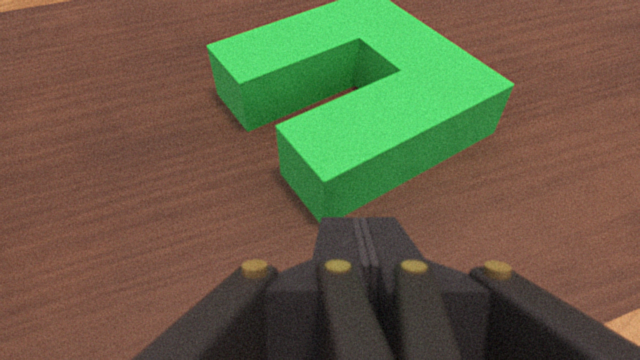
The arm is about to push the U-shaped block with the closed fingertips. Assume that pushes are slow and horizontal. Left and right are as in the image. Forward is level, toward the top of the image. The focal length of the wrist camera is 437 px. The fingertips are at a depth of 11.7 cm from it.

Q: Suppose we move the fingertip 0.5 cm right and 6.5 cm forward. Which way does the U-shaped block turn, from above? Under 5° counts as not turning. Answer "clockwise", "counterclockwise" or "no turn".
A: clockwise
